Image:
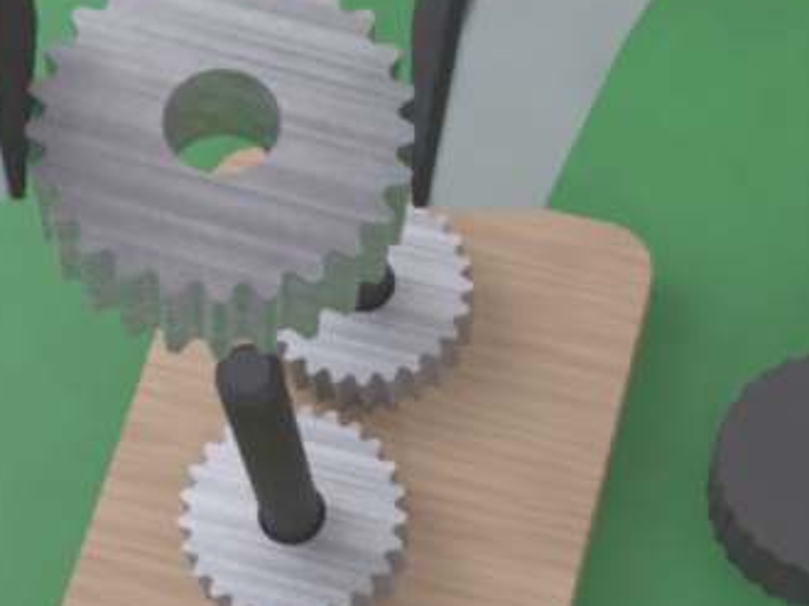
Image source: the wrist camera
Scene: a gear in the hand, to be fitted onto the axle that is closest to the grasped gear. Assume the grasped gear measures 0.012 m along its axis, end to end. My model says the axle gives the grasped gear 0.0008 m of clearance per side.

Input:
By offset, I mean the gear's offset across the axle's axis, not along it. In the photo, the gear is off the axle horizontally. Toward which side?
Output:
The right side
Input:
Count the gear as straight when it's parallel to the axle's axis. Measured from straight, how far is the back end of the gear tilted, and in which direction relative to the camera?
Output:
2°, toward the camera
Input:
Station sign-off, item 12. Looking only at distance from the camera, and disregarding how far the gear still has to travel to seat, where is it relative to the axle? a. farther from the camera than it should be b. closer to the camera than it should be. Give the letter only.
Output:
b
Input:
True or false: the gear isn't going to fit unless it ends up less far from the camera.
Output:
False
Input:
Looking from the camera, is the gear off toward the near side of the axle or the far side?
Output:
Near side
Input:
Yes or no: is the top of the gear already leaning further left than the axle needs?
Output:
no
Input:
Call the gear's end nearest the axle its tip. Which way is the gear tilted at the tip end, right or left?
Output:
Left
